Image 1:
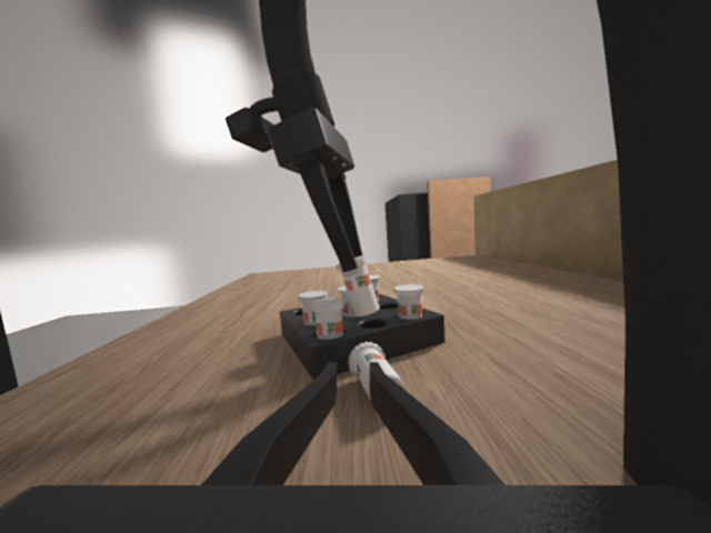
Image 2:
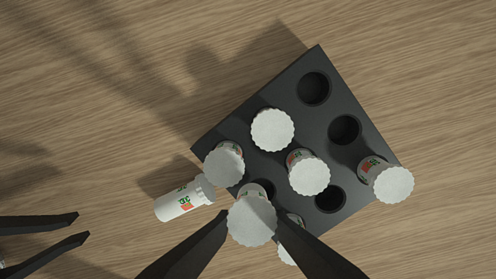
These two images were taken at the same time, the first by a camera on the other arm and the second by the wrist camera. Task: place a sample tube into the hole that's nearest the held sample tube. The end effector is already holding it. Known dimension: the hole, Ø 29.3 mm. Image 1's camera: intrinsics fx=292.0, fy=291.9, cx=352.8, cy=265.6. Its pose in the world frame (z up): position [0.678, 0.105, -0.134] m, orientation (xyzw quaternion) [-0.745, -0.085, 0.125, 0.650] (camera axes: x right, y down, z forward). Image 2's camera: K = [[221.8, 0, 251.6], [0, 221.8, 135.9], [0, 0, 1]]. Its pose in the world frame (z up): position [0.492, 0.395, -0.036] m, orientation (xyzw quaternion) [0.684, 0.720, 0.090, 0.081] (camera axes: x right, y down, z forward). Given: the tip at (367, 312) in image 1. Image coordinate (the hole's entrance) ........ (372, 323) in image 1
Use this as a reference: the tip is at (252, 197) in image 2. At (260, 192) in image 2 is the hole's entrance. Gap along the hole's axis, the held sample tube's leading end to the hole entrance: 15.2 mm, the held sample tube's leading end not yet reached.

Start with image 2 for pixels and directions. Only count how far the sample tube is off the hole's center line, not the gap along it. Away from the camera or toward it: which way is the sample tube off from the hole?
toward

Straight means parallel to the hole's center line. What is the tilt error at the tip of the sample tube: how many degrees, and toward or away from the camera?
14° away from the camera

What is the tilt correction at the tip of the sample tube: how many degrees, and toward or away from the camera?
14° toward the camera
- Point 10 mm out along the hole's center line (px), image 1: (372, 314)
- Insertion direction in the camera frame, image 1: [0.08, 0.99, 0.12]
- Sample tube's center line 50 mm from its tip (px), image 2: (252, 216)
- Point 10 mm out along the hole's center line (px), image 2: (260, 197)
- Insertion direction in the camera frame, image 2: [-0.01, -0.24, 0.97]
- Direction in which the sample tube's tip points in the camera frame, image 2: [0.00, 0.00, 1.00]
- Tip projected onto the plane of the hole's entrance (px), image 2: (252, 189)
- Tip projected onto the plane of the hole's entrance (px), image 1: (368, 325)

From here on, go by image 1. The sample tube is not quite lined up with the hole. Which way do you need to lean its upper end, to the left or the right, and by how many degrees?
To the right, 14°

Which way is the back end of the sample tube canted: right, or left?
It's canted left.

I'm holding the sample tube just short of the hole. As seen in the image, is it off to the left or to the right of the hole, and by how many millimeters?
To the left, 5.1 mm

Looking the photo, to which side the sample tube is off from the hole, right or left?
Left
